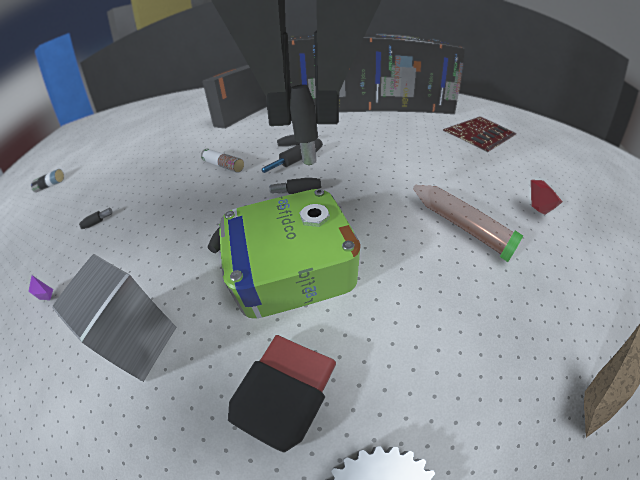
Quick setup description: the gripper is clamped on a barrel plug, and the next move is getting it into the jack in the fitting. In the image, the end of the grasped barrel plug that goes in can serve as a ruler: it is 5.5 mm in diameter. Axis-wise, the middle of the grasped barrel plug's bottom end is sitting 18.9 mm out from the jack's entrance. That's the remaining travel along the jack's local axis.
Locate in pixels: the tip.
[309, 162]
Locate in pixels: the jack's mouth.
[314, 212]
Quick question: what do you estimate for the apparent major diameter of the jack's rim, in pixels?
14
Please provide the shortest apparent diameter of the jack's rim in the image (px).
9
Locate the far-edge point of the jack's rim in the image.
[314, 208]
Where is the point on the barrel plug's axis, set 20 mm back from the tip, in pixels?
[303, 115]
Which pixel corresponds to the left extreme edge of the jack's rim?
[307, 213]
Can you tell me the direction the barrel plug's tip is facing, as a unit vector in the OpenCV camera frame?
[0.09, 0.69, 0.72]
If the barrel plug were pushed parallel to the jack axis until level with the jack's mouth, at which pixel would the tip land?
[313, 200]
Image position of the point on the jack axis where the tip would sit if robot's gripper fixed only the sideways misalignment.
[311, 173]
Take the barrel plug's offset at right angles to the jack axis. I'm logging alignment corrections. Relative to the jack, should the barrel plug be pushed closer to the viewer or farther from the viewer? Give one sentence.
It should be pushed closer to the viewer.
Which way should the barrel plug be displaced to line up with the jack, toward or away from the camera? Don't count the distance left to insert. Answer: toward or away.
toward
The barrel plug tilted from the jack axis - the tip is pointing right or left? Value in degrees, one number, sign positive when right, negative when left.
2
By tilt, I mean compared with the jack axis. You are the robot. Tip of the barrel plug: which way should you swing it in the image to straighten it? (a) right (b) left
b
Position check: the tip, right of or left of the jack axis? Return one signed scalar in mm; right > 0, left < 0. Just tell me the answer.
-0.1
